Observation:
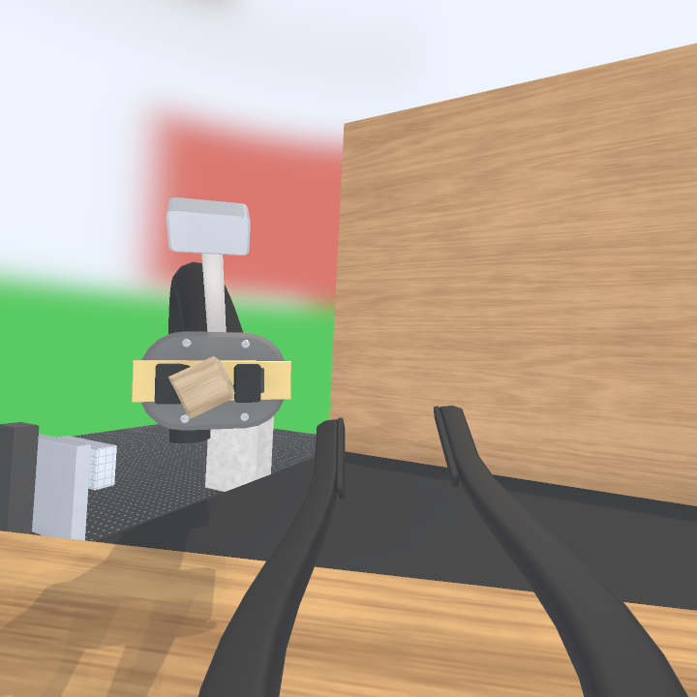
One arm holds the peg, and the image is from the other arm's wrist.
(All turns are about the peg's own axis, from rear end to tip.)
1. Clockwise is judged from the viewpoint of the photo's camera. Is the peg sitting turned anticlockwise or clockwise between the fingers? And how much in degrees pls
anticlockwise, 26 degrees
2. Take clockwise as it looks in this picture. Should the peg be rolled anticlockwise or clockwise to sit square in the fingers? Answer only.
clockwise
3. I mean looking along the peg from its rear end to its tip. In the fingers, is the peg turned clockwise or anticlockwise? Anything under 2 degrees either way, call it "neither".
clockwise
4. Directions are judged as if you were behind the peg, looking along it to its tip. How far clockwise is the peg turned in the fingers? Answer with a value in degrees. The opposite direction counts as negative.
+26
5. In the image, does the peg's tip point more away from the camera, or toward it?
toward
